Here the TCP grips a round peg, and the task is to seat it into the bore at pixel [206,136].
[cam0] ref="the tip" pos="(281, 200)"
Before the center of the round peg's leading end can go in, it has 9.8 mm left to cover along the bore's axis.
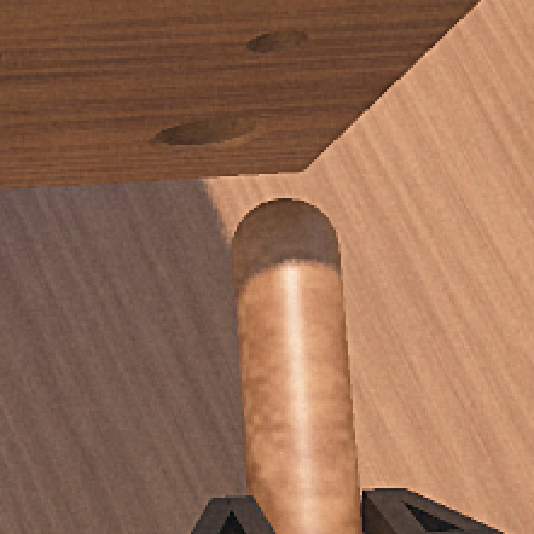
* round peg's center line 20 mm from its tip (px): (297, 412)
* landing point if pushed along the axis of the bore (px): (268, 101)
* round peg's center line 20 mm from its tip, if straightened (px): (307, 412)
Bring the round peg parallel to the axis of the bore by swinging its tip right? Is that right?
no
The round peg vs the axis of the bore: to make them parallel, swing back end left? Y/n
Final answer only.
no
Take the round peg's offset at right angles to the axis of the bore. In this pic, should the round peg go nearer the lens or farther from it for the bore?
Farther
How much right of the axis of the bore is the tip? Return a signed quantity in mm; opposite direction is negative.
+6
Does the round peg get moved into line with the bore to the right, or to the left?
left
